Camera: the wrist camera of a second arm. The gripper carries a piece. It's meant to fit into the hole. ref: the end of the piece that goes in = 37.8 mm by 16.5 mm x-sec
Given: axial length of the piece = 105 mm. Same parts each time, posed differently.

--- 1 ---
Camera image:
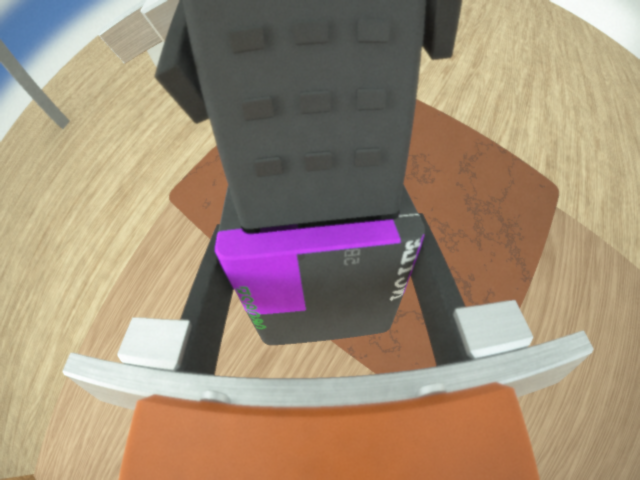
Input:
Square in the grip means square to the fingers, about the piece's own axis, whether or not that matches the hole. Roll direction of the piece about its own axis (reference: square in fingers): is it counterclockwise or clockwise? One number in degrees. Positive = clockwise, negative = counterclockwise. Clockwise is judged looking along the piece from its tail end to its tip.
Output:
0.0

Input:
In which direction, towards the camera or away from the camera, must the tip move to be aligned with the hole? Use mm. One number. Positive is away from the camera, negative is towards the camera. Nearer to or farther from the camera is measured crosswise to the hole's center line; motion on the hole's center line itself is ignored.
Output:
0.1

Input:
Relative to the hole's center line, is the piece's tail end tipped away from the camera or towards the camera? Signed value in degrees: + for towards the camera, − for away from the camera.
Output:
0.0

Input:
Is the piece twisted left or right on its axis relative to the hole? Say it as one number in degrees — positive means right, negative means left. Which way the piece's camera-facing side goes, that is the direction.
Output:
0.0
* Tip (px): (318, 200)
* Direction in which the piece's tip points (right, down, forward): [0.04, 0.67, 0.75]

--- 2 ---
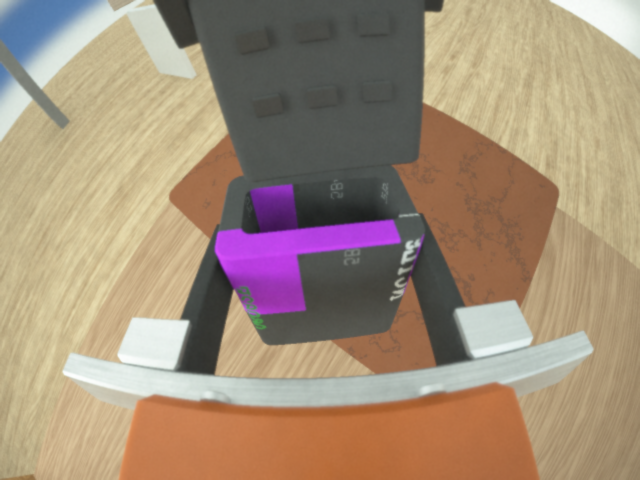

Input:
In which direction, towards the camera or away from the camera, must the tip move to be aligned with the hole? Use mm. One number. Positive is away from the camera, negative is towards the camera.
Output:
-2.0

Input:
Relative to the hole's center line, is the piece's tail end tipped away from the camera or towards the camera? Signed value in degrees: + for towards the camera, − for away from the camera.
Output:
0.5

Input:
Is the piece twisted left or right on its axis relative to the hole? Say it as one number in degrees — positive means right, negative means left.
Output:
-3.8
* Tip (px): (329, 153)
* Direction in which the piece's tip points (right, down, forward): [0.13, 0.65, 0.75]
